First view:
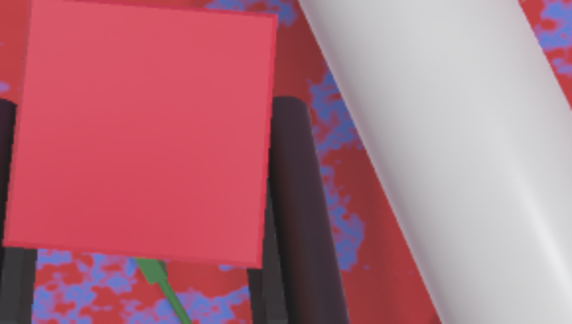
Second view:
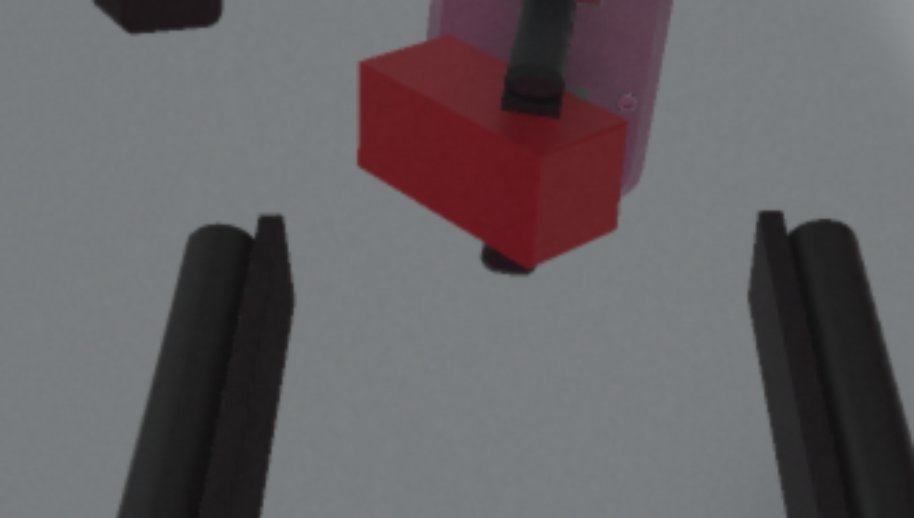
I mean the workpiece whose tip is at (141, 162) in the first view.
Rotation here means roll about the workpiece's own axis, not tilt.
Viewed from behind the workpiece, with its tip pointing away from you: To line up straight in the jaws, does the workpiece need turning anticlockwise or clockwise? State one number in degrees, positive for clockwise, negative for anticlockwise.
-5

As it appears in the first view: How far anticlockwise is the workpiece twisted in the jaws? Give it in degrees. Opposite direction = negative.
-5

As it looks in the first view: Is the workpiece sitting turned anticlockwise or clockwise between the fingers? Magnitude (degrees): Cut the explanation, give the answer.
clockwise, 5 degrees
